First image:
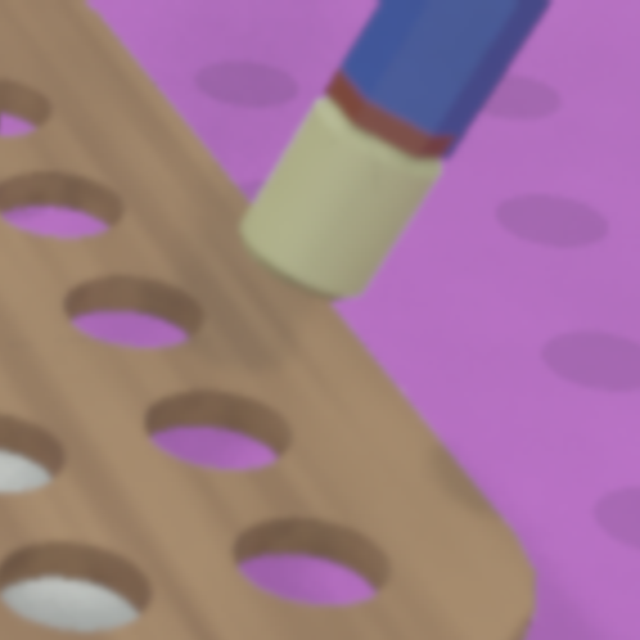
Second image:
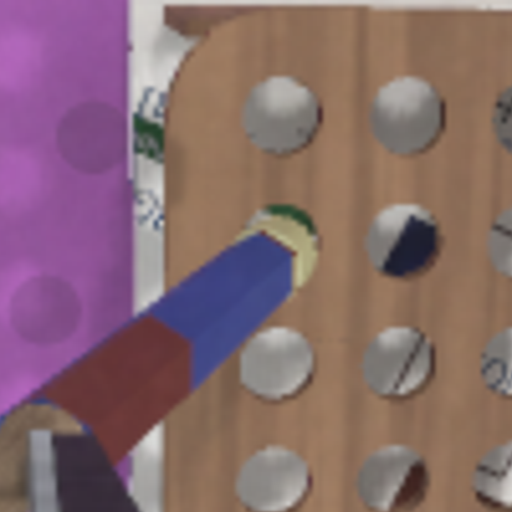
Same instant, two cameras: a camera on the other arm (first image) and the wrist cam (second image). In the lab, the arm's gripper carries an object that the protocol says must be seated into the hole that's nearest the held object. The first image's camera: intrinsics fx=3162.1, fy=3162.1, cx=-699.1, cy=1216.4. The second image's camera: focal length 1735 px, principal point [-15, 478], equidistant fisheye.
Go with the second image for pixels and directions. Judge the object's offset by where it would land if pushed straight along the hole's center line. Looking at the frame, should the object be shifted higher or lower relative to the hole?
Lower
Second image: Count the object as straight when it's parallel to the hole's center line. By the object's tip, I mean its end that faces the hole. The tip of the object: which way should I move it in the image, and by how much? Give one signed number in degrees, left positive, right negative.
22°
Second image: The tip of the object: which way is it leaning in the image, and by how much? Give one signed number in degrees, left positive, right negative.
-22°
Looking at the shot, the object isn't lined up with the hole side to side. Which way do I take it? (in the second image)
Right
